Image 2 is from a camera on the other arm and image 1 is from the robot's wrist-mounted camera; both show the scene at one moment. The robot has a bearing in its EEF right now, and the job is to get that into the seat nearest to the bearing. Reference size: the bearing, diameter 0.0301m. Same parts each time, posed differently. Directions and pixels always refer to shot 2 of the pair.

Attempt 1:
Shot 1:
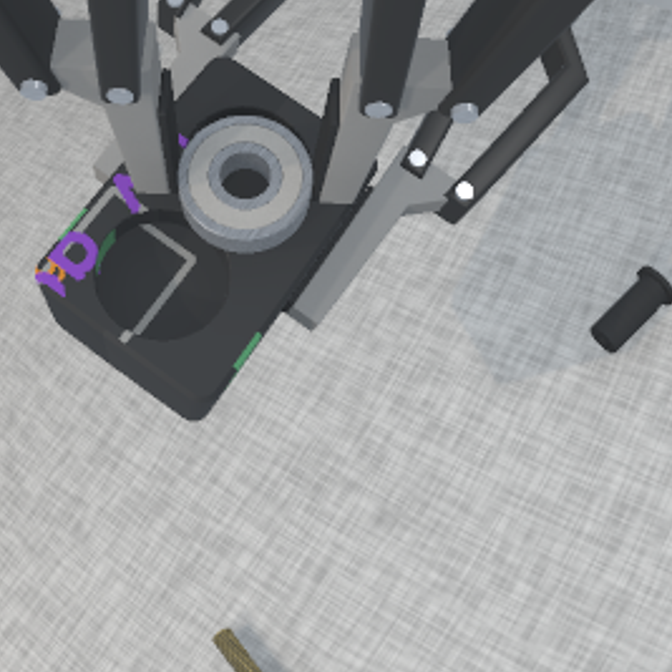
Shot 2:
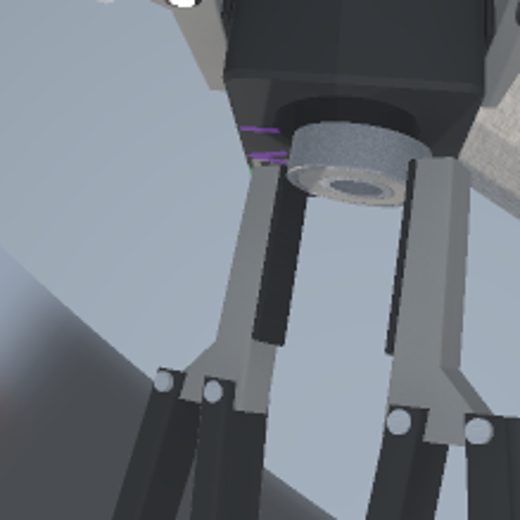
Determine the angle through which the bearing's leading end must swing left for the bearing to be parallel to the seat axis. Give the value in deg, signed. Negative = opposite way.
5
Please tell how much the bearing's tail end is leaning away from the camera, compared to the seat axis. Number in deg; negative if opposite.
3
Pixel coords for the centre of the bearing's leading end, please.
(362, 147)
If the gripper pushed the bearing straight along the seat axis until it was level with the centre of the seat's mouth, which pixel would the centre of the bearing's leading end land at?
(363, 139)

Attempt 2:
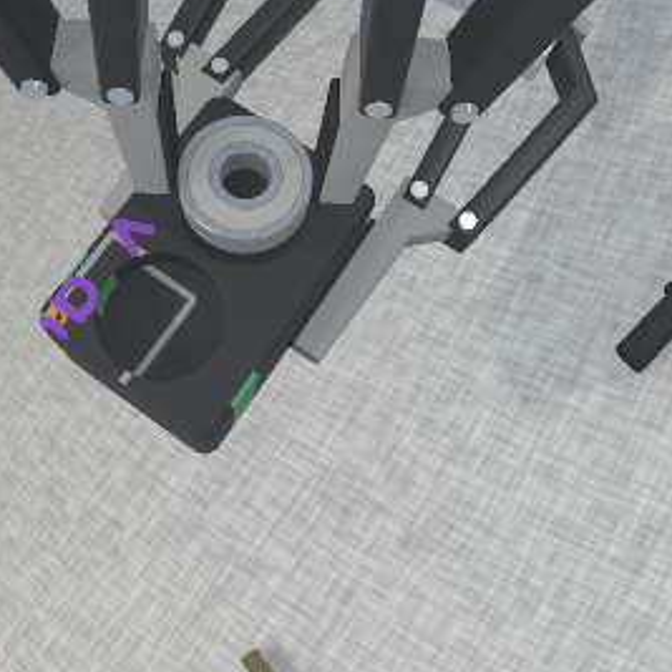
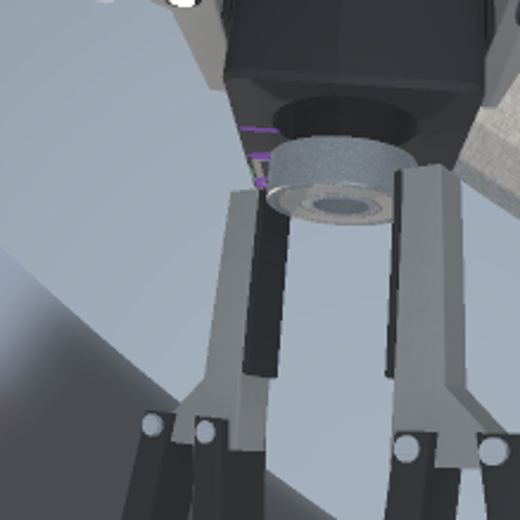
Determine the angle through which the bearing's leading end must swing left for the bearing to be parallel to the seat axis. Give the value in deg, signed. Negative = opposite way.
0
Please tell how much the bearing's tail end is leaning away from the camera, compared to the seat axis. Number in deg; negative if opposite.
0
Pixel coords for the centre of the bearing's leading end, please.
(343, 163)
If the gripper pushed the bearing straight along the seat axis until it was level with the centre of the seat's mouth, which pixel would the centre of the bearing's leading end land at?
(346, 127)

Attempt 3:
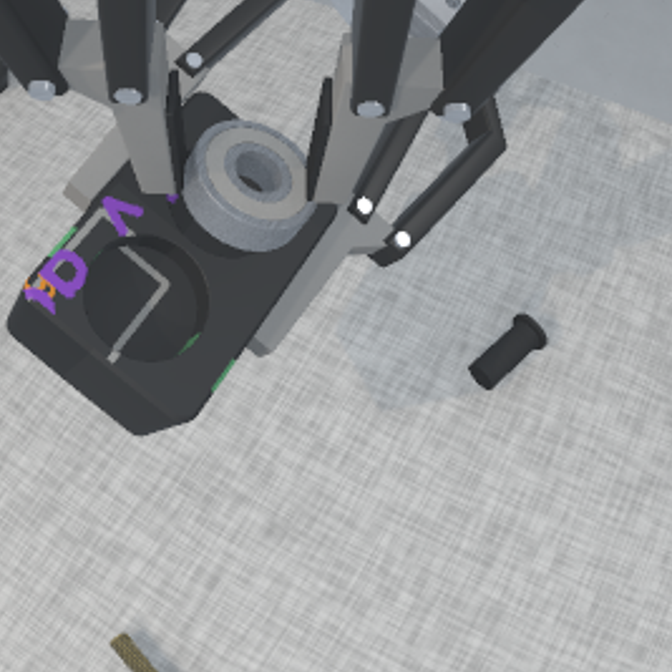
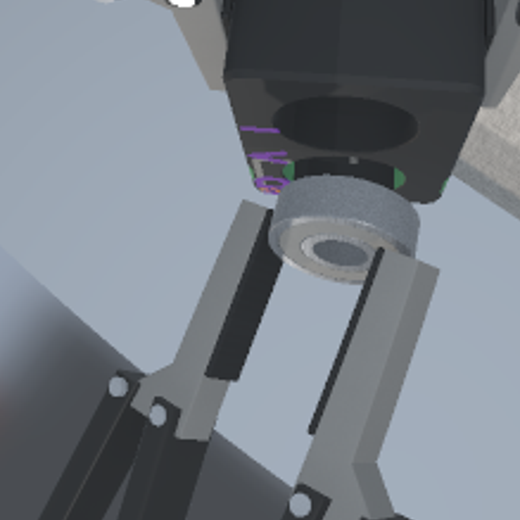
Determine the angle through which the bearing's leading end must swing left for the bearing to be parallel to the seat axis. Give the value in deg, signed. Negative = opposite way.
7
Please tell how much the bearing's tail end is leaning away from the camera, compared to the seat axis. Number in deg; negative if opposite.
-13
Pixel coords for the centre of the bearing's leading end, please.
(348, 214)
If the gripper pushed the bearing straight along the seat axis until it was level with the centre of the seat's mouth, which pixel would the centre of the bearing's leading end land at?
(353, 138)
